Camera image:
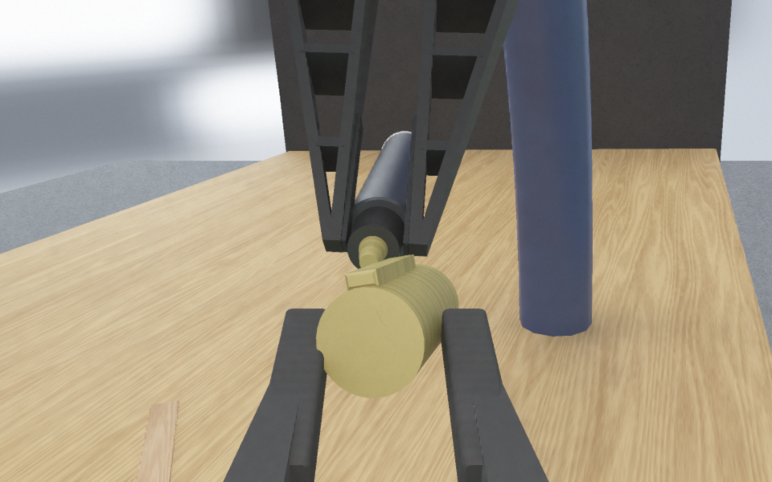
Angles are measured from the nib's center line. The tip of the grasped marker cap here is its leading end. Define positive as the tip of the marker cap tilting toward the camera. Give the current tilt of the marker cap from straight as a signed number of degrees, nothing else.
-13
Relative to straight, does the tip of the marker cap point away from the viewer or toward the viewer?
away
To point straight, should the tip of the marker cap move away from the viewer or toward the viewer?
toward
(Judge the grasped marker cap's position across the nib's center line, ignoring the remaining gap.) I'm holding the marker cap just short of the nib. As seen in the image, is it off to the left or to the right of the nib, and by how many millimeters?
To the right, 12 mm
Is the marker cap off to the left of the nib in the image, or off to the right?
It's off to the right.
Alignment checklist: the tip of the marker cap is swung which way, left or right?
right
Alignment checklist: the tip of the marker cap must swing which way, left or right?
left
